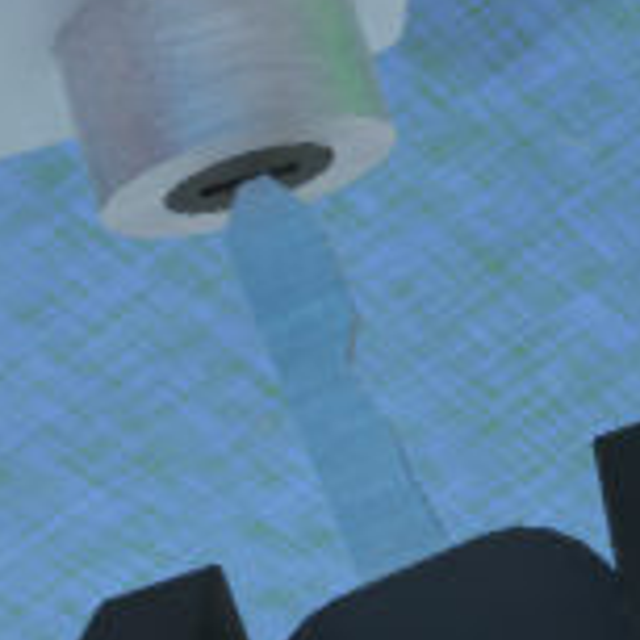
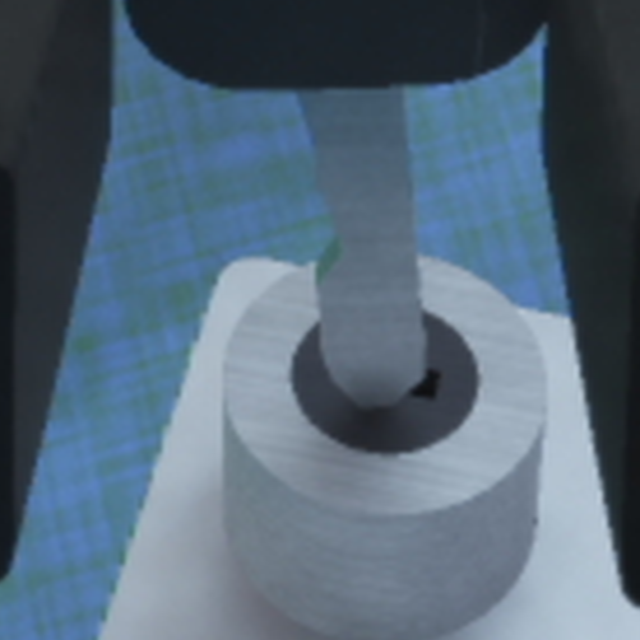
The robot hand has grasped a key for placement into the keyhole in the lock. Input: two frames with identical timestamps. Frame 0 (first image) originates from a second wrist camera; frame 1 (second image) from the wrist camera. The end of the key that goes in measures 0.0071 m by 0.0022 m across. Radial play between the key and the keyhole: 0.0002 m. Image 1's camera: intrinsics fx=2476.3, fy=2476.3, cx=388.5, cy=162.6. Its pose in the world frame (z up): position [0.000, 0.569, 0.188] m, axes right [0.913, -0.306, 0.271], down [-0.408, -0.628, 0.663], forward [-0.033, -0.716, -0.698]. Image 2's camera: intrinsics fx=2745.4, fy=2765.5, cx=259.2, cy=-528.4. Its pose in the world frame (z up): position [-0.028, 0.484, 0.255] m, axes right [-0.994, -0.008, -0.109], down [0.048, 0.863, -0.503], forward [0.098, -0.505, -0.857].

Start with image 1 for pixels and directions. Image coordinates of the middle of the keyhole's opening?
[250, 179]

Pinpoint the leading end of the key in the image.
[255, 183]

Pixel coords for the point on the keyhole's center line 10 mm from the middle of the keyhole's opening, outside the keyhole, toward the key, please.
[288, 305]

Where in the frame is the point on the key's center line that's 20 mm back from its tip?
[358, 435]

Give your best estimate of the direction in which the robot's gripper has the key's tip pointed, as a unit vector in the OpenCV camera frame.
[-0.37, -0.88, 0.29]

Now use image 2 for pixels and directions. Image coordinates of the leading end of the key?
[375, 394]

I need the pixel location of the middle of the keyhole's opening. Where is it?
[384, 375]

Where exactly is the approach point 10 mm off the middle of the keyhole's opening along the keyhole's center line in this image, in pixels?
[389, 274]

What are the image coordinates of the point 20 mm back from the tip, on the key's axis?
[355, 185]

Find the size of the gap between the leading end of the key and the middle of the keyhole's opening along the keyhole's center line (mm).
1.2 mm

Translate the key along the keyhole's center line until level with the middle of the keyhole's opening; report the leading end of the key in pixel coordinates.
[374, 406]

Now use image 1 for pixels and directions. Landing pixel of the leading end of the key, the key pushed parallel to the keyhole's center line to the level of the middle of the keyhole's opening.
[251, 167]

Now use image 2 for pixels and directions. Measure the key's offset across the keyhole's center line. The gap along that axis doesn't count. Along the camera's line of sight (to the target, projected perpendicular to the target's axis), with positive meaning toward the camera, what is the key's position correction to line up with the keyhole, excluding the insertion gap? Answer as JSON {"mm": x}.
{"mm": -2.7}

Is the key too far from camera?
No

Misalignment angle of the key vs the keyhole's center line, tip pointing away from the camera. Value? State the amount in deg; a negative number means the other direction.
0.5

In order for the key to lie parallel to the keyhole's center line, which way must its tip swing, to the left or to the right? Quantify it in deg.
Left, 5.1°

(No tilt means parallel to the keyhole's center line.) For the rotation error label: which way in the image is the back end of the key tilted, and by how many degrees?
Left, 5.1°

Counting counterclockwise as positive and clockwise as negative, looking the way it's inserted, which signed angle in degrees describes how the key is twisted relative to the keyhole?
11.5°

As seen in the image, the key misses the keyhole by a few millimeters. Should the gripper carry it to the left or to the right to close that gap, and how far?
To the right, 0.6 mm
